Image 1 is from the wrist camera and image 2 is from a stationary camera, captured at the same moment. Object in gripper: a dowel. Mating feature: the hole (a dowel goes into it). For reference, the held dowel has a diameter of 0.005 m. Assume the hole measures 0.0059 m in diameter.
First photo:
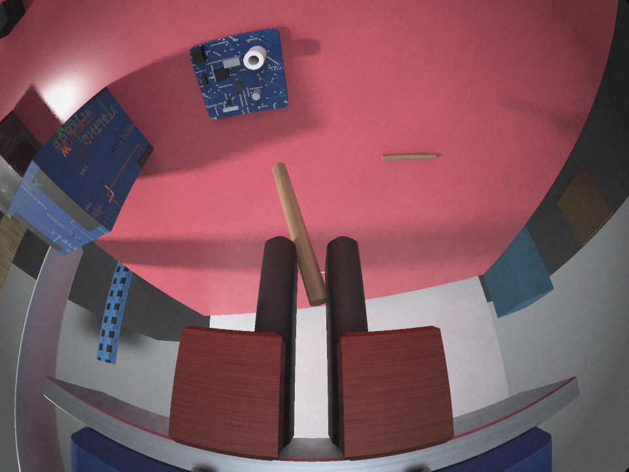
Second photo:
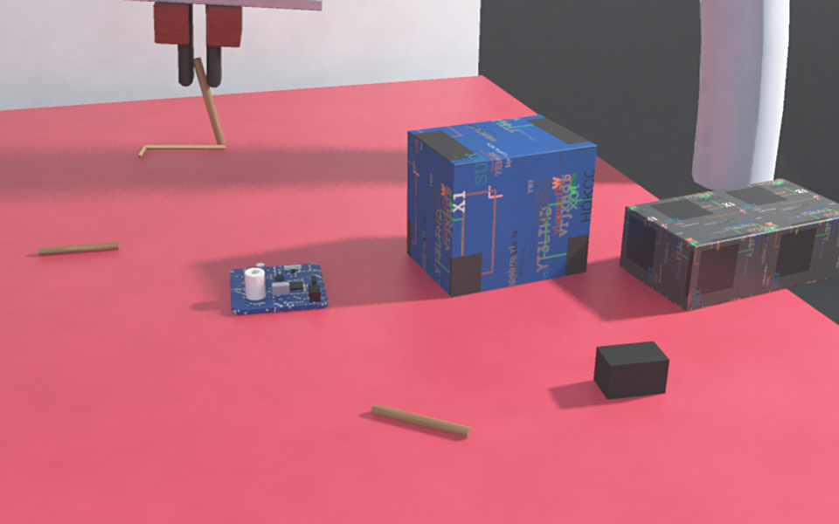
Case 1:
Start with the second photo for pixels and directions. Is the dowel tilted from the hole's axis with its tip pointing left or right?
right
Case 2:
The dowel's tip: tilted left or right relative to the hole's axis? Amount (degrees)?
right, 12°
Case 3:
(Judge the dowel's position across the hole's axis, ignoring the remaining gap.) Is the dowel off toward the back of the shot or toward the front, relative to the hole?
Toward the back
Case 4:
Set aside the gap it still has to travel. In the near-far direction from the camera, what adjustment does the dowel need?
Move it nearer the camera.
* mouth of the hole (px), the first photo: (253, 60)
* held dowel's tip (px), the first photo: (279, 167)
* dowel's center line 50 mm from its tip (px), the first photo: (319, 301)
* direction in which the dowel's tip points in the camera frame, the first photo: [-0.27, -0.80, 0.54]
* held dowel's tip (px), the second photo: (221, 143)
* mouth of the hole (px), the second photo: (254, 271)
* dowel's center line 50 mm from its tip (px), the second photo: (196, 59)
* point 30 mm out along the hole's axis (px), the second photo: (251, 224)
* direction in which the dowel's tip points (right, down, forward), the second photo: [0.20, 0.88, 0.43]
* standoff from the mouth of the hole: 0.0723 m
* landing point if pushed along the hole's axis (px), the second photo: (230, 257)
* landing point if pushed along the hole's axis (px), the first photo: (283, 92)
